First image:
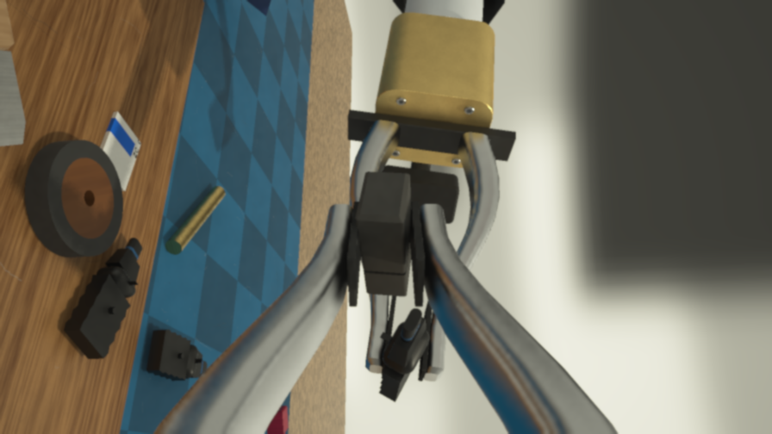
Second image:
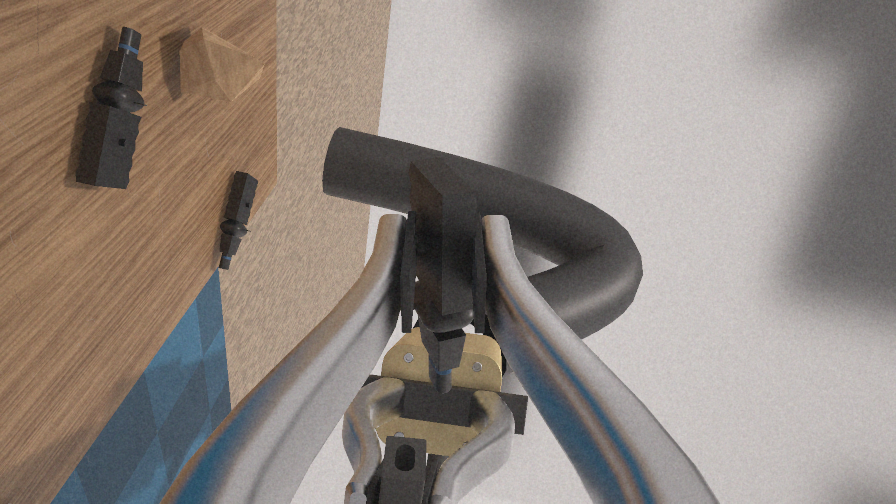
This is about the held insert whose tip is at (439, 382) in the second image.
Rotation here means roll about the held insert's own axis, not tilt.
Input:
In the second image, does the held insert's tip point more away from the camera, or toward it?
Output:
Away
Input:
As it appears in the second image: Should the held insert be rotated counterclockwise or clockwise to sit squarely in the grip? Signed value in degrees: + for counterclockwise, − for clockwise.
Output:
-21
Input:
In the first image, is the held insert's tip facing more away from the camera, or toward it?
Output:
Toward
